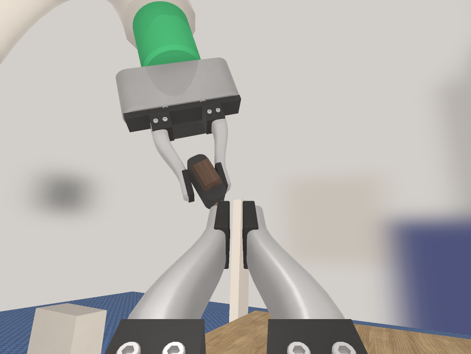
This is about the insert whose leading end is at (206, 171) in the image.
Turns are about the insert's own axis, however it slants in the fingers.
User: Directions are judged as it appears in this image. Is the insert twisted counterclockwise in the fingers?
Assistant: yes
